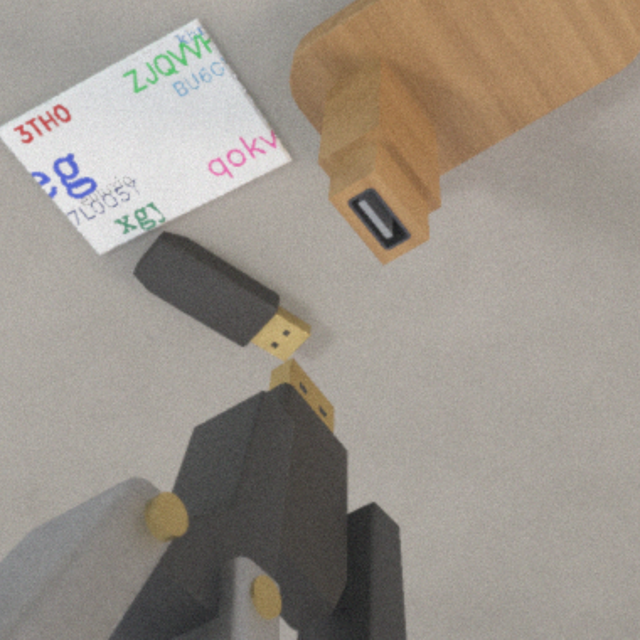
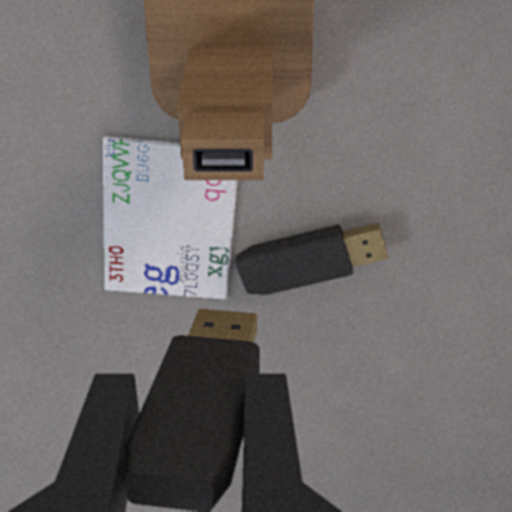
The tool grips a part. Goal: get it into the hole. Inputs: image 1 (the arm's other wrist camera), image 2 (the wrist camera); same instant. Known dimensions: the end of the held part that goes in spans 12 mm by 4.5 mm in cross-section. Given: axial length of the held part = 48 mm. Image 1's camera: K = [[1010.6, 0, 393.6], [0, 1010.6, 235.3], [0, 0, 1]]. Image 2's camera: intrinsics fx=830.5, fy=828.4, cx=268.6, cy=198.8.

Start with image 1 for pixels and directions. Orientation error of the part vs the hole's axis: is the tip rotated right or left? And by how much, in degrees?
left, 1 degree
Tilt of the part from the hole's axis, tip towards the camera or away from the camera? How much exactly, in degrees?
away, 11 degrees
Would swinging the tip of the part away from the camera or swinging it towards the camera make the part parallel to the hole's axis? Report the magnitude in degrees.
towards, 11 degrees
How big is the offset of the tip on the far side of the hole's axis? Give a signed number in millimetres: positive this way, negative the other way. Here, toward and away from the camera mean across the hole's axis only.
11.9
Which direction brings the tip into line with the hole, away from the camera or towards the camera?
towards
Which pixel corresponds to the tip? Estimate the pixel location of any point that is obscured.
(303, 389)
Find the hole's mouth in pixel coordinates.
(379, 219)
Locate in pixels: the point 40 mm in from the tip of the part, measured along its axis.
(288, 547)
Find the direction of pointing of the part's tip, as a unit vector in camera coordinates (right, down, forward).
[-0.04, -0.37, 0.93]
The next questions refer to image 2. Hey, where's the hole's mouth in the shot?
(223, 160)
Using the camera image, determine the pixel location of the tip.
(227, 319)
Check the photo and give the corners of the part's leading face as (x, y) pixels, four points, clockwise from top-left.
(198, 307), (257, 312), (257, 331), (198, 326)
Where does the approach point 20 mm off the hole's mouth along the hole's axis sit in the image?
(218, 208)
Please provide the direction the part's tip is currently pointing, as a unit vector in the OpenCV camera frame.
[0.14, -0.42, 0.90]
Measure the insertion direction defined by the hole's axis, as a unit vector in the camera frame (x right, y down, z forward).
[0.00, -0.54, 0.84]
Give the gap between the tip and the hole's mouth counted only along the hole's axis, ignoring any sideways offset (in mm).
35.8 mm
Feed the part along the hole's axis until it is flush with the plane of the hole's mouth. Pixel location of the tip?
(234, 219)
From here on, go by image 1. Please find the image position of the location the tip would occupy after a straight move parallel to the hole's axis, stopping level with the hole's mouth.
(317, 266)
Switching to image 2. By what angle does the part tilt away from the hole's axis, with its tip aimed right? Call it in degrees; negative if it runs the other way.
9
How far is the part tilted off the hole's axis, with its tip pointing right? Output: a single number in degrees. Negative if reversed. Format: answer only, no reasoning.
9
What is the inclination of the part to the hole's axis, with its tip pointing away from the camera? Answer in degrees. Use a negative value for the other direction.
7
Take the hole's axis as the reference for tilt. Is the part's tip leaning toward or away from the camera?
It's leaning away from the camera.
